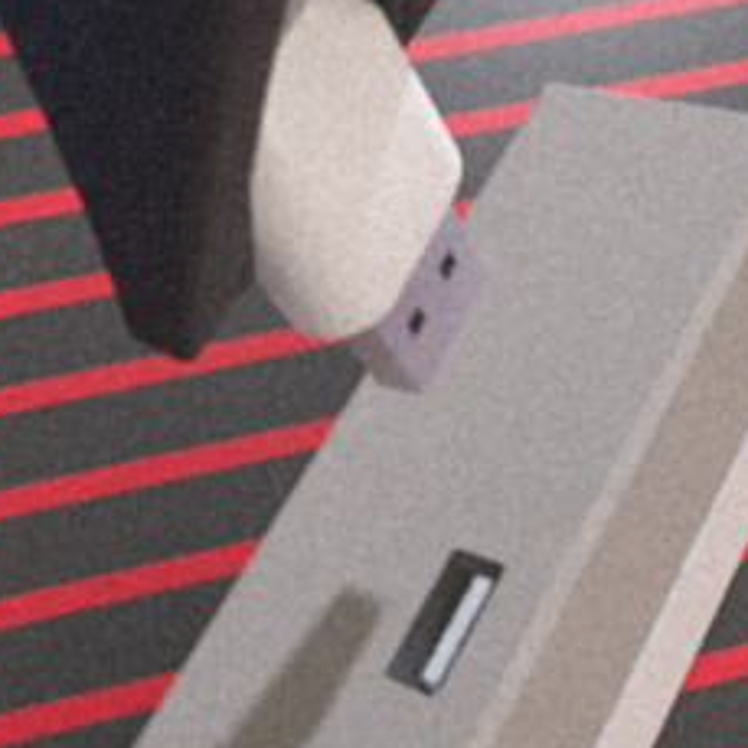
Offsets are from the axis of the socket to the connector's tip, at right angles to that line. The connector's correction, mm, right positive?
-9.5 mm
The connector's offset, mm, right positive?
9.5 mm
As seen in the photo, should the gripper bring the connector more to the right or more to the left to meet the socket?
It should bring it more to the left.
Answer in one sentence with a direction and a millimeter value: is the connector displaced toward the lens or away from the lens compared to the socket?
It is displaced 14.7 mm away from the lens.
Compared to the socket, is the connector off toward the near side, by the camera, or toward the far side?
Toward the far side, 14.7 mm.
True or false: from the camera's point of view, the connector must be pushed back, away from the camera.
False
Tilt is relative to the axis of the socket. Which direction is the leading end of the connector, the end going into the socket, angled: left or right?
right
